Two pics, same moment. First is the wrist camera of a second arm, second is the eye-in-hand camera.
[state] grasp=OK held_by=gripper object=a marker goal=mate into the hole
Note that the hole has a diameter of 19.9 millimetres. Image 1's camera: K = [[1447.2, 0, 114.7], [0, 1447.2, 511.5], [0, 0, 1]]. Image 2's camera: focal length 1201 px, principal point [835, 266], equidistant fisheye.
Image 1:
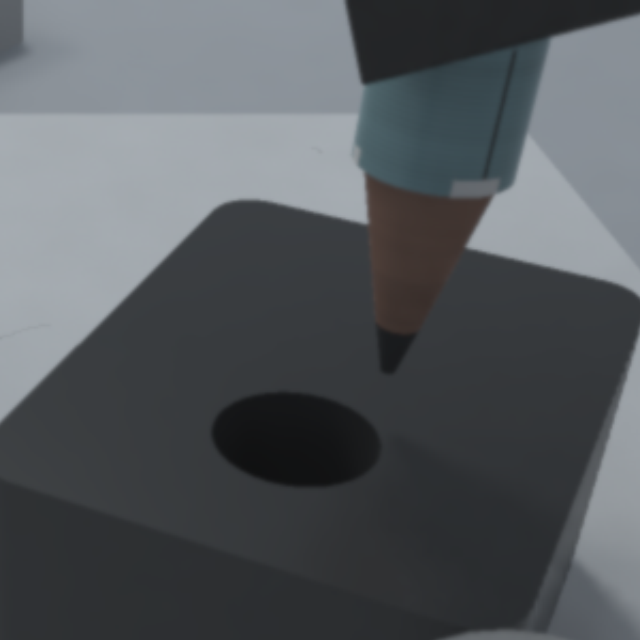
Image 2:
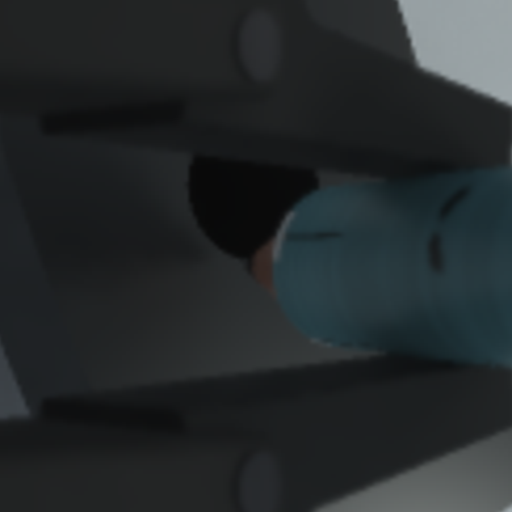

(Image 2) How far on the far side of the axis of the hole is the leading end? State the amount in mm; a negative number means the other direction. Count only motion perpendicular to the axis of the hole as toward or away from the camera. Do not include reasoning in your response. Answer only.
-5.9
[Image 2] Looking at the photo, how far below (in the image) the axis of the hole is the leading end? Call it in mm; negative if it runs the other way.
10.0
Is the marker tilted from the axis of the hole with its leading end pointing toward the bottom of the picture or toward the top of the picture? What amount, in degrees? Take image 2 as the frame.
3 deg up
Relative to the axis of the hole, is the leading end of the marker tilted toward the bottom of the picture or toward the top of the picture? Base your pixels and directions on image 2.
Up
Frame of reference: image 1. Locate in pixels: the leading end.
[387, 370]
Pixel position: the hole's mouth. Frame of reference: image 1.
[296, 437]
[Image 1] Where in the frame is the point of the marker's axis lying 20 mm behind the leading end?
[422, 210]
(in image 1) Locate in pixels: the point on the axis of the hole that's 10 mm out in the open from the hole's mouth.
[306, 364]
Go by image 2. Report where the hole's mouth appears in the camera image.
[254, 186]
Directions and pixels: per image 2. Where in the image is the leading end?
[251, 266]
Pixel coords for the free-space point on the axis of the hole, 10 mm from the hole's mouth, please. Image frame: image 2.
[286, 177]
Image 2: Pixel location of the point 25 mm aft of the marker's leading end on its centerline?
[341, 266]
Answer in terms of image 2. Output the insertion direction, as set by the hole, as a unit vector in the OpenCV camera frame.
[-0.78, 0.06, 0.62]
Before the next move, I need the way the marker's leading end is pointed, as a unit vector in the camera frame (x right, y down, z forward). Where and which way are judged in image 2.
[-0.78, 0.00, 0.62]
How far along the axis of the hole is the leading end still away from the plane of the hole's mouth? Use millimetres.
6.6 mm
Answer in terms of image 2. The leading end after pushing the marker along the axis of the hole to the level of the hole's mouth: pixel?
[232, 269]
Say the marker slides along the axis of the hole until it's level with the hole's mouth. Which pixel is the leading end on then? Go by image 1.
[379, 417]
